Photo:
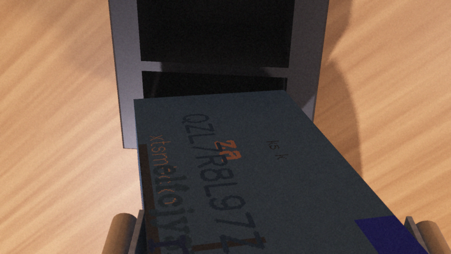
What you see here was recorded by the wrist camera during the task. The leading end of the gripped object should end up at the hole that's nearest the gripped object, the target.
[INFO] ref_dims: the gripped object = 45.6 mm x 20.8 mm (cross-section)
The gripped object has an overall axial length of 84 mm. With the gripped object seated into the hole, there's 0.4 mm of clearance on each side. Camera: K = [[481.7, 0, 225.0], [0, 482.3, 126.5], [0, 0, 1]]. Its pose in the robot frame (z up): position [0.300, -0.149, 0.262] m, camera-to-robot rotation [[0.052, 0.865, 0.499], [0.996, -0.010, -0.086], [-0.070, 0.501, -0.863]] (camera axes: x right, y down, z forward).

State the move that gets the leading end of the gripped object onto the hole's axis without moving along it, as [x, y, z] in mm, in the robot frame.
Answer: [-1.3, 0.0, 0.0]

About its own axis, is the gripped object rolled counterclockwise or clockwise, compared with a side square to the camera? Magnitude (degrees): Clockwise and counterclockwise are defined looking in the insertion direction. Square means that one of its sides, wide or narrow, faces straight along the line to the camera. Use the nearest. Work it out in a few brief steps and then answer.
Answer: Across its leading end, its midline runs from (138, 130) to (278, 119)
Square to the camera, that would run from (144, 153) to (276, 97)
So it's rolled about 21° clockwise
Answer: 21° clockwise

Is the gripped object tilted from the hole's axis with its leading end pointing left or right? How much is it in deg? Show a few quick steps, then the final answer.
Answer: Leading end at (210, 124)
50 mm back along its center line: (251, 221)
If it were straight, that would be at (188, 238)
The difference has a component of 58.4 px right
At about 4.58 px/mm, that's 58.4 / 4.58 = 12.8 mm
Its tail end leans asin(12.8 / 50) = 15° that way, so its leading end points left
Answer: 15° left

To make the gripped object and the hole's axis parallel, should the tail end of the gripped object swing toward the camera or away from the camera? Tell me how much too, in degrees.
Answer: 7° away

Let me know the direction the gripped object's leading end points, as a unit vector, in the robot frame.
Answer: [0.06, -0.28, -0.96]

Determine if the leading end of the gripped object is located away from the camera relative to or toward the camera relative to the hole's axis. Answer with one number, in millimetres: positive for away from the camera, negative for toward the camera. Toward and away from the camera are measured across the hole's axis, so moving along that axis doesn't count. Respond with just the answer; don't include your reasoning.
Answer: 1.3
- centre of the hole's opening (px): (213, 104)
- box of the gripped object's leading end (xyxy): [136, 91, 280, 158]
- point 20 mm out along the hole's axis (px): (207, 136)
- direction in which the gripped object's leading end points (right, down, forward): [-0.21, -0.42, 0.88]
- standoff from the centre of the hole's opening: 11.2 mm
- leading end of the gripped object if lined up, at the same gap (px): (210, 121)
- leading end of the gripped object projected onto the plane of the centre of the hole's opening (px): (213, 107)
